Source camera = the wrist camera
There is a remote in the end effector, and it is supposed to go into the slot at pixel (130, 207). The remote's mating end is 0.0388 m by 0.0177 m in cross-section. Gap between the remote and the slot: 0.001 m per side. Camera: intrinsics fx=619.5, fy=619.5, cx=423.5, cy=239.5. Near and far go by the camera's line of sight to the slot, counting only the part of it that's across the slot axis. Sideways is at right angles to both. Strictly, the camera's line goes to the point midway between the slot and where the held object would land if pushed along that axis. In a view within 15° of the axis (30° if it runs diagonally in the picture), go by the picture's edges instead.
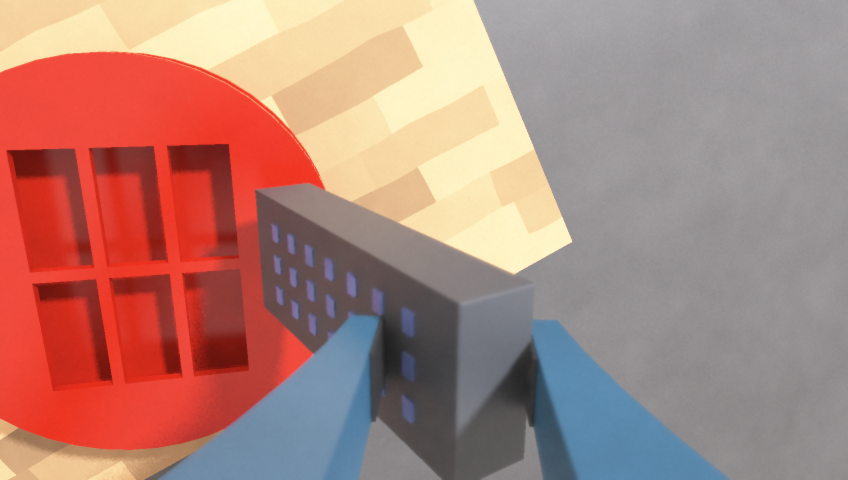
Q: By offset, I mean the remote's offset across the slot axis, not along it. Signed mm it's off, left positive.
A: -49.6 mm
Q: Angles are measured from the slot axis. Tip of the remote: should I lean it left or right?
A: Right.
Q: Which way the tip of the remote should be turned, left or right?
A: It should be turned to the right.
